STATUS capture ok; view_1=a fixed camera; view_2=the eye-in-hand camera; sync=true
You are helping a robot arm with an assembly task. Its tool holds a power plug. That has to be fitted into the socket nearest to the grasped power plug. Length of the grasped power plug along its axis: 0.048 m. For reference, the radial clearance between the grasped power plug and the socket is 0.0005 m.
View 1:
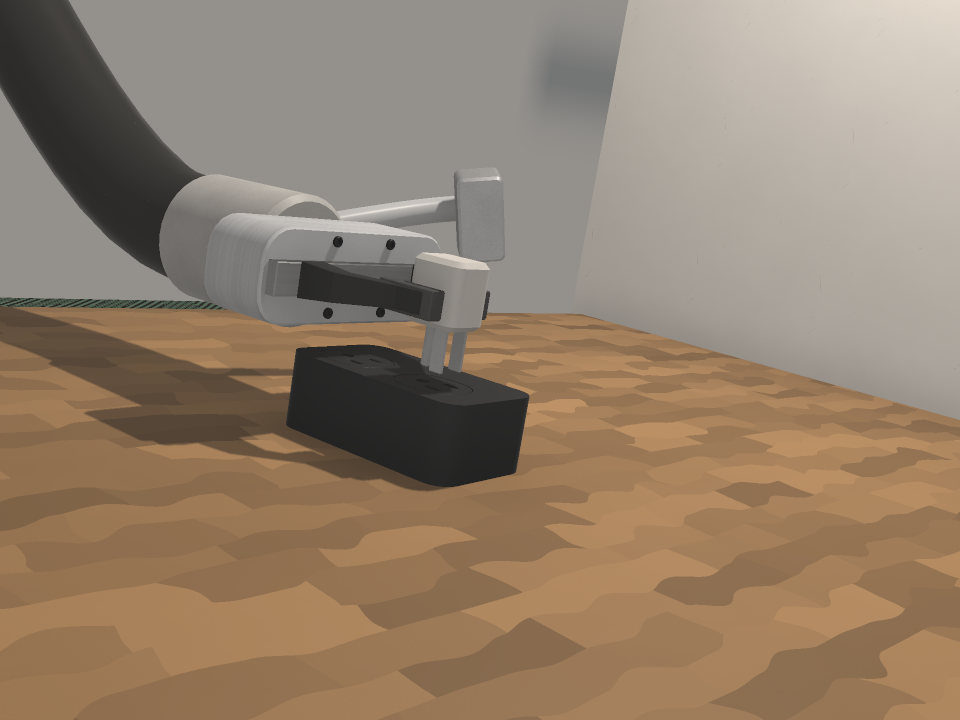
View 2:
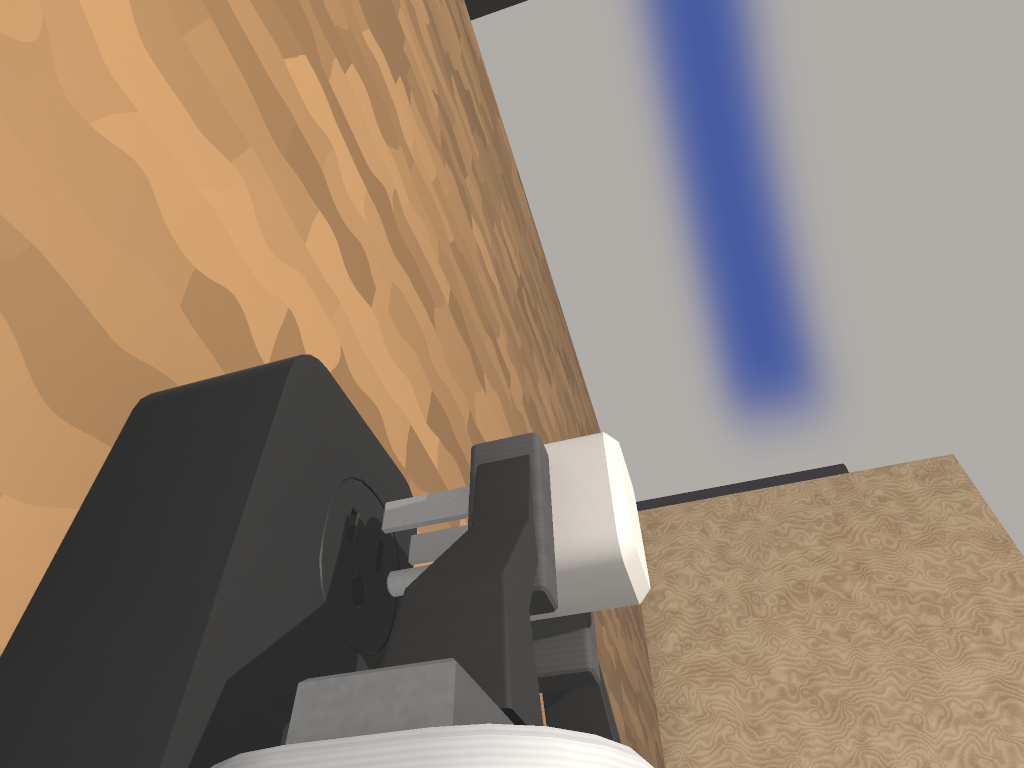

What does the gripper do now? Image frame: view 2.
It's lined up and straight, so guide it straight in.
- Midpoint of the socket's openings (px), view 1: [433, 384]
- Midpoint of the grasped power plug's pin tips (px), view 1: [435, 368]
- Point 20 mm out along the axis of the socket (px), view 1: [440, 338]
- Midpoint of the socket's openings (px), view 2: [364, 563]
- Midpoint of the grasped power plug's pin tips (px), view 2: [394, 557]
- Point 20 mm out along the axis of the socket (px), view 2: [457, 546]
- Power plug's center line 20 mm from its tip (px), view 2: [489, 539]
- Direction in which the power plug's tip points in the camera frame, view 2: [-0.95, 0.22, 0.20]
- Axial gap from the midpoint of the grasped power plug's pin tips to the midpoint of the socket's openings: 6.8 mm
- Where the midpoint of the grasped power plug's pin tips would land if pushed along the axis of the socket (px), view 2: [363, 562]
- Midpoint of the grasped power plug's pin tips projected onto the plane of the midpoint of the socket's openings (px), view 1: [433, 384]
